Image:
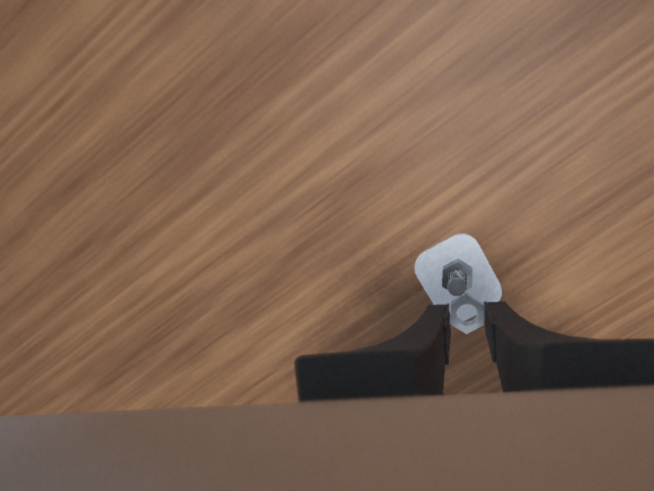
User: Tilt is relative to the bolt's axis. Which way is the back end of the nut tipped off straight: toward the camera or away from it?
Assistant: The back end is tipped toward the camera.
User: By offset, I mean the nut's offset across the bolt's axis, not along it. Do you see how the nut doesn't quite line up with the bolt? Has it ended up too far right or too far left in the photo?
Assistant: It's ended up too far right.
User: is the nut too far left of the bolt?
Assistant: no
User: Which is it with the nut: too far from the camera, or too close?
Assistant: Too far from the camera, 9 mm.
